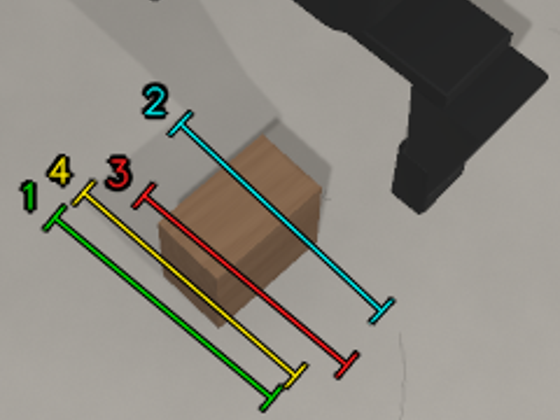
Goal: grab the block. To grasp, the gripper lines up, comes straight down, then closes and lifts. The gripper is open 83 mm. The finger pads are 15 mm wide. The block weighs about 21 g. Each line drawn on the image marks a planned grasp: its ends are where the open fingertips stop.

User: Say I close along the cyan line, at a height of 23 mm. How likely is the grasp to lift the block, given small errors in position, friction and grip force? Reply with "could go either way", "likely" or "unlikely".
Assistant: likely
